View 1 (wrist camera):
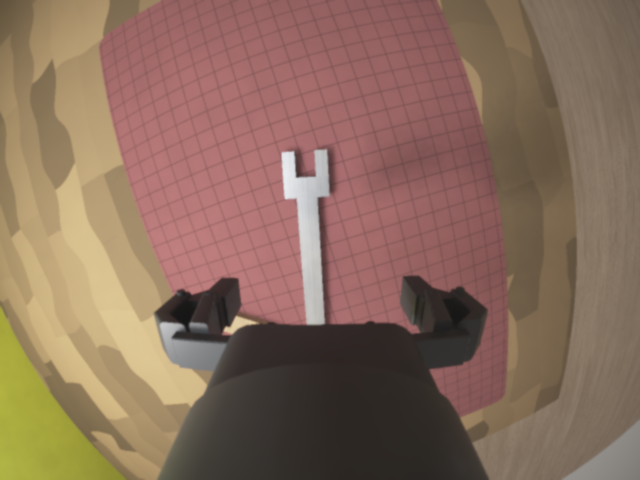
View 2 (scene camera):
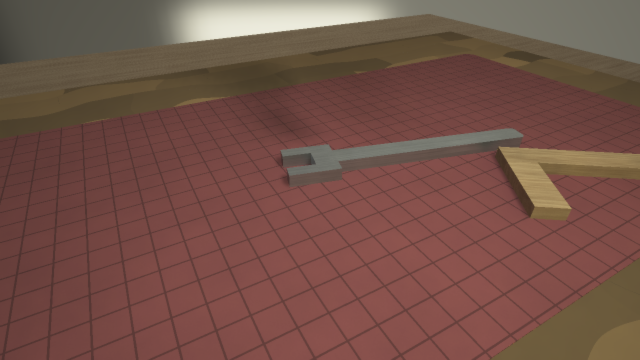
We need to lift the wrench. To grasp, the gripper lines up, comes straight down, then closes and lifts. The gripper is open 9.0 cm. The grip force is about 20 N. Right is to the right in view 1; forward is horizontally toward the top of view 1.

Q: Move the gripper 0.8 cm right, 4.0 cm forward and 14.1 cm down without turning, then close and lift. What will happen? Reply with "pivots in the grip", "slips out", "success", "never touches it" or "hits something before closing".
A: pivots in the grip

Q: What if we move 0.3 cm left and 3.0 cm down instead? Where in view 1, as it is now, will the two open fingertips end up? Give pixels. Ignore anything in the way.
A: (247, 272) and (385, 271)

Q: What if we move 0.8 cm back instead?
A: (241, 305) and (399, 303)

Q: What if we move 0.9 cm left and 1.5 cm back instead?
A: (228, 314) and (384, 314)

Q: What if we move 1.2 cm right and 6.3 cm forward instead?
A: (255, 176) and (430, 176)
